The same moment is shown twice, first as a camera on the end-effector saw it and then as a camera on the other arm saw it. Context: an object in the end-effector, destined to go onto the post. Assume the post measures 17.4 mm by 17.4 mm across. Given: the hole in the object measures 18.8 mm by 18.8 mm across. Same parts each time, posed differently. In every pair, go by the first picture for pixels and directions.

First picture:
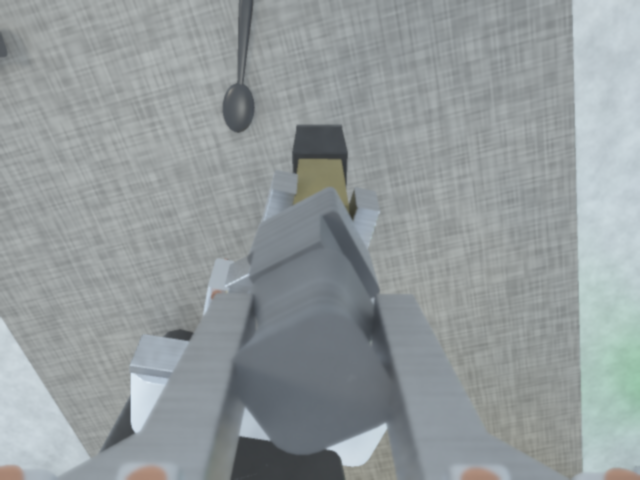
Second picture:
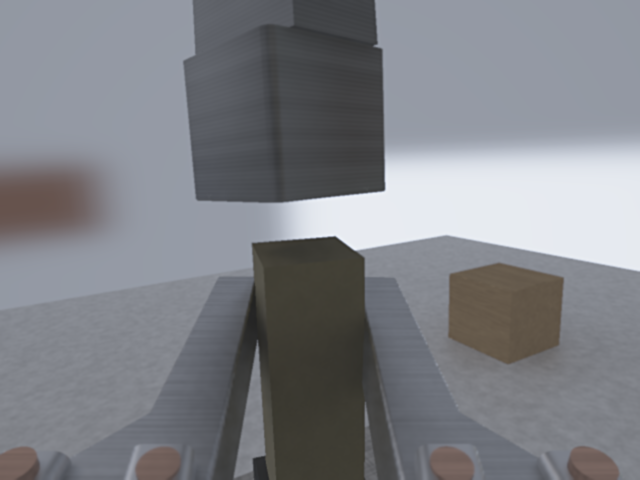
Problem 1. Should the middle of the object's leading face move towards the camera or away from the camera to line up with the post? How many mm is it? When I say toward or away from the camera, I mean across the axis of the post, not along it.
1 mm away
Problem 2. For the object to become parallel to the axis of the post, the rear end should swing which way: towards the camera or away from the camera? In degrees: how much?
5 degrees away
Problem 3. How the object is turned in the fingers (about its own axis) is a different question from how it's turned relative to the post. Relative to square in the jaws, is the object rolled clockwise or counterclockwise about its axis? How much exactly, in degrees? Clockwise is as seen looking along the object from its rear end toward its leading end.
29 degrees counterclockwise
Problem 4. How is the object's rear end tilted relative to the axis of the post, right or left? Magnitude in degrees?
0 degrees
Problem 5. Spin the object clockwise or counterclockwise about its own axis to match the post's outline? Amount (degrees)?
29 degrees clockwise
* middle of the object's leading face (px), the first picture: [314, 240]
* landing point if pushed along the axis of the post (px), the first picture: [314, 227]
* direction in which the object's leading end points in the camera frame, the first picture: [0.00, -0.37, 0.93]

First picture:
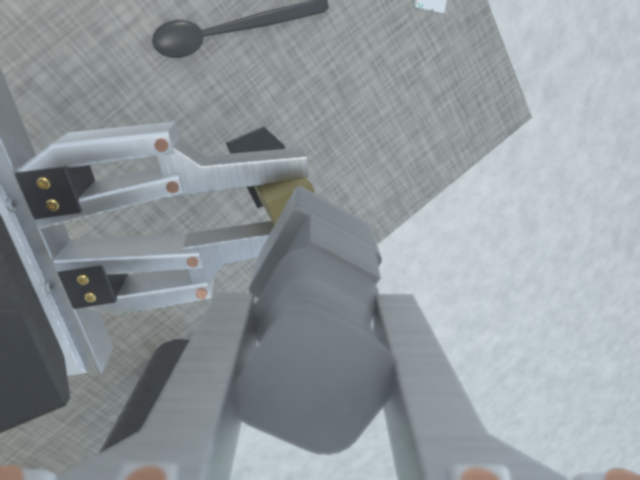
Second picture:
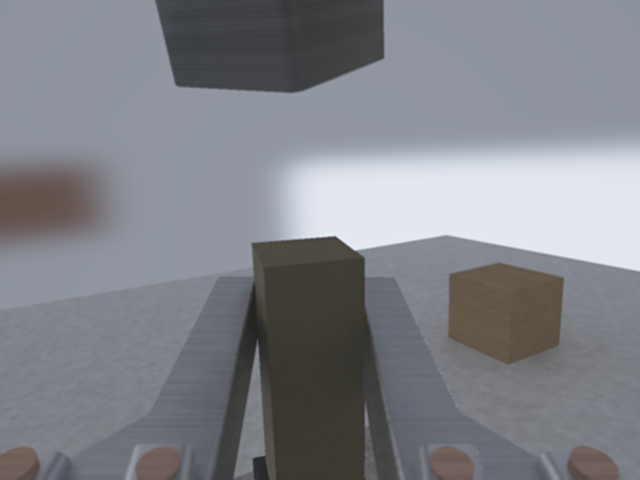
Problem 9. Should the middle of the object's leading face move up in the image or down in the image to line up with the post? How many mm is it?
2 mm down
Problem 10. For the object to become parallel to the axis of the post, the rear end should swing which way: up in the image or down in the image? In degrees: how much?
2 degrees down
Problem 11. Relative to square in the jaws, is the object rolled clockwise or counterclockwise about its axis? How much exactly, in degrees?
29 degrees clockwise
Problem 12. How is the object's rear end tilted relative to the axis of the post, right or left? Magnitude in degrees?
16 degrees left
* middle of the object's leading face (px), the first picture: [314, 240]
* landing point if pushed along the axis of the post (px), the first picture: [291, 208]
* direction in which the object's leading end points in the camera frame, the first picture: [0.00, -0.37, 0.93]

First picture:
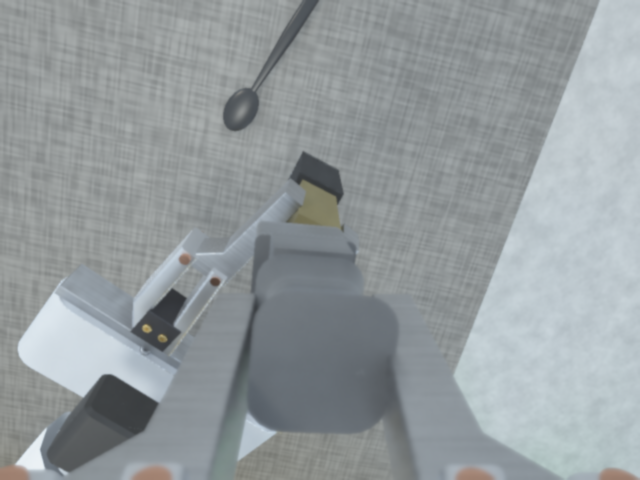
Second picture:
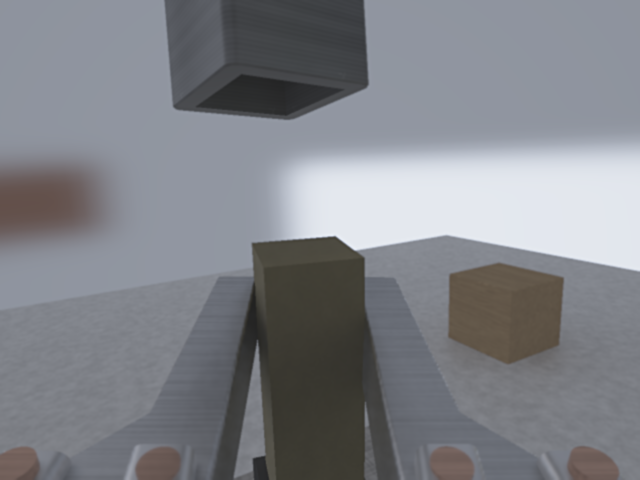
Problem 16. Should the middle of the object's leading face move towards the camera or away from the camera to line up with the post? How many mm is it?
3 mm away
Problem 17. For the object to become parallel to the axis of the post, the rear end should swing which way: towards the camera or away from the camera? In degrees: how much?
11 degrees away
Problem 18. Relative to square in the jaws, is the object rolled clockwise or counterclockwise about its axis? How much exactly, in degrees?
6 degrees clockwise
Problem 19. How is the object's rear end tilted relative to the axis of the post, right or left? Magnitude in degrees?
5 degrees right
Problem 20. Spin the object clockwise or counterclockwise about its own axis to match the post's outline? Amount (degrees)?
21 degrees clockwise
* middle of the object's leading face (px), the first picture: [295, 265]
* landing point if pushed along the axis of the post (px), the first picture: [298, 234]
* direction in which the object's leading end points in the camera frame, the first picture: [-0.10, -0.20, 0.97]
